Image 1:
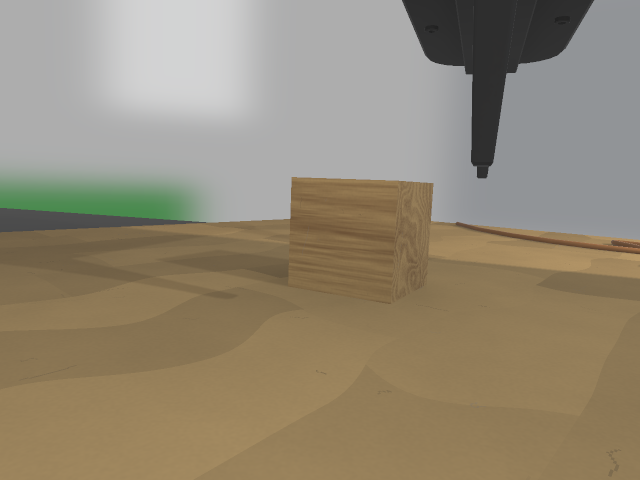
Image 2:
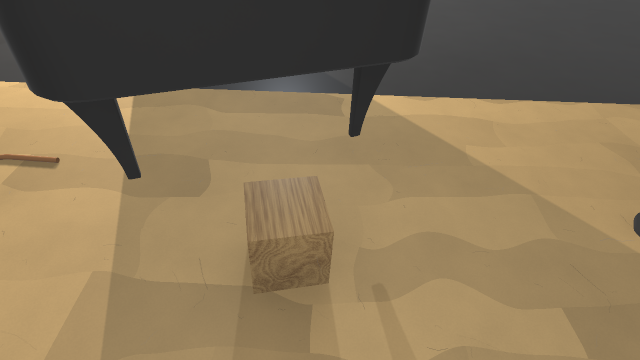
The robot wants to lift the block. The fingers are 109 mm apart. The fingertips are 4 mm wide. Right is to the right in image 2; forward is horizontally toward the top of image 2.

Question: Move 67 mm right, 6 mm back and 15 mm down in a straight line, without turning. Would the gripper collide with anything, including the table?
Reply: Yes.
